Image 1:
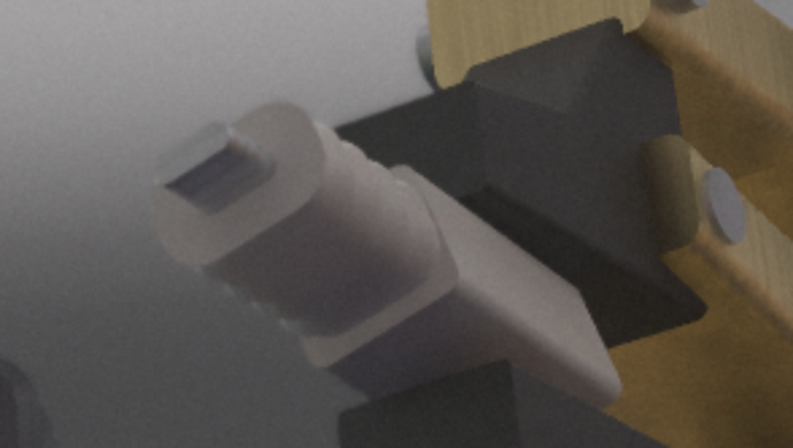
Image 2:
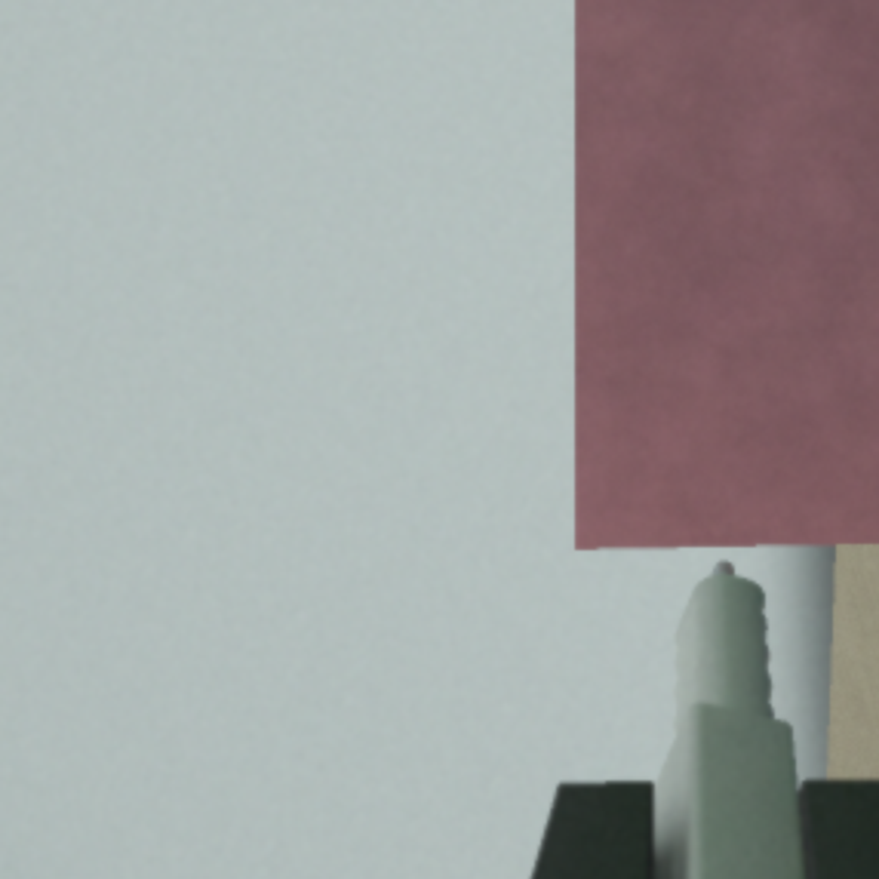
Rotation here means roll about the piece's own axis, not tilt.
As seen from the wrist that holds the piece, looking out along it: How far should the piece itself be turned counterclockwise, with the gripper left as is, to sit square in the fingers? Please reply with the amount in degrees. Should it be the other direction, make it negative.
17
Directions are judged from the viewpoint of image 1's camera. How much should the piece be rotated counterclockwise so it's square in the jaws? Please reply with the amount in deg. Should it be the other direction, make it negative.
-17
